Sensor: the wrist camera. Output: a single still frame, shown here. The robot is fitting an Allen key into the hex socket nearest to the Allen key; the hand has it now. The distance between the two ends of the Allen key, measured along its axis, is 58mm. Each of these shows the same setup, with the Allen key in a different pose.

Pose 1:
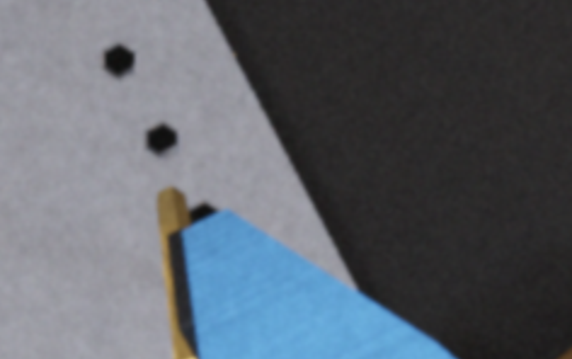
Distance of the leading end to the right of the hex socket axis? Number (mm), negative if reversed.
0.0

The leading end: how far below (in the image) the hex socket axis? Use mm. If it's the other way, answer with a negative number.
0.0

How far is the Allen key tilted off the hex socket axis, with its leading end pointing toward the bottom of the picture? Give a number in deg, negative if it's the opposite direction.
0

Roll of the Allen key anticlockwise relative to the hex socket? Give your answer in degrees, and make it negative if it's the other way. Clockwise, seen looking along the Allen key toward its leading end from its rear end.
0

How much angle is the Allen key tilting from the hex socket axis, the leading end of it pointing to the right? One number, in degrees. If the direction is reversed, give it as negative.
0

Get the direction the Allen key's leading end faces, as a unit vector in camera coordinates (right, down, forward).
[0.00, -0.19, 0.98]

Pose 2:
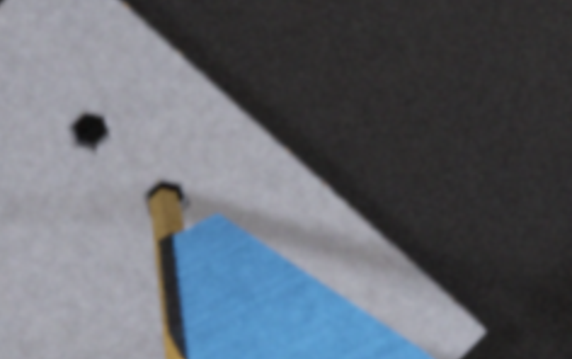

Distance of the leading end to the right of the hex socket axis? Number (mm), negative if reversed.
-0.2

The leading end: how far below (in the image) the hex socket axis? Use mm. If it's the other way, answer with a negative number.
0.0

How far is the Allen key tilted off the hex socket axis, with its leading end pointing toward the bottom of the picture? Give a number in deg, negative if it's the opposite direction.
0

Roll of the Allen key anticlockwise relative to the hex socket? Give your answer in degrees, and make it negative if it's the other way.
0

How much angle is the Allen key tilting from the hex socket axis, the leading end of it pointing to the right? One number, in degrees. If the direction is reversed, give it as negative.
0

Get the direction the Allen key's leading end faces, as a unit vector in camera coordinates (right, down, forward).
[0.00, -0.19, 0.98]

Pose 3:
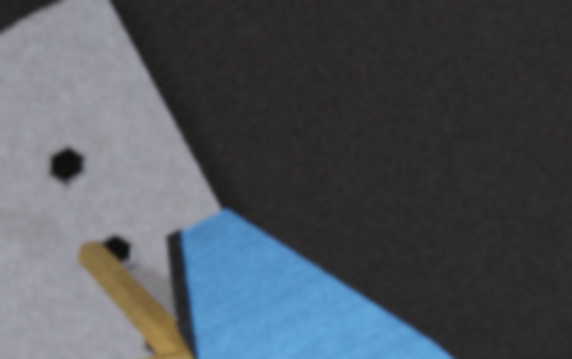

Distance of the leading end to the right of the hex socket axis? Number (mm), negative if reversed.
-2.6

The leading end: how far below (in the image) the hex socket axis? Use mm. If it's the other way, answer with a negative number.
-0.9

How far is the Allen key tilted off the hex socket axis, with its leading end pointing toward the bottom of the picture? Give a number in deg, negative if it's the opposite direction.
4

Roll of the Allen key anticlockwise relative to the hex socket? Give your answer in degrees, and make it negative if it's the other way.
-17

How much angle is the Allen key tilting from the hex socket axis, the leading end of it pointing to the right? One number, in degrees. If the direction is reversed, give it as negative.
-5

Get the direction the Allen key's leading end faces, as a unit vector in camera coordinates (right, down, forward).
[-0.13, -0.09, 0.99]
